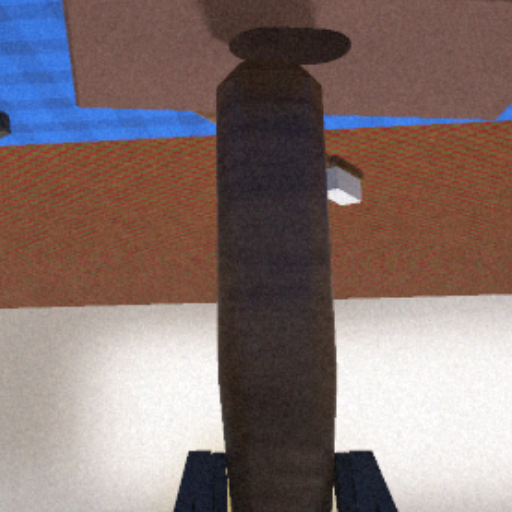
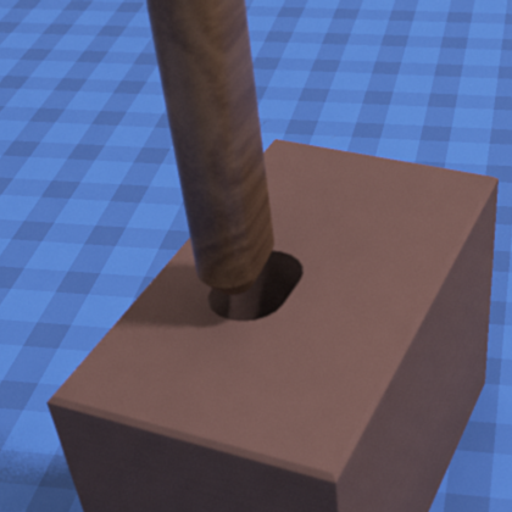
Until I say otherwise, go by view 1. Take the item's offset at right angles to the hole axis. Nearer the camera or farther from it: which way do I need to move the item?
Farther from it.
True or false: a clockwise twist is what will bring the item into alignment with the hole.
True
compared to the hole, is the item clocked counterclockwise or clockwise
counterclockwise
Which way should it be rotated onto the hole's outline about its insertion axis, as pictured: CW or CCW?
CW
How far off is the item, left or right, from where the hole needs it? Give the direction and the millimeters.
3.6 mm left
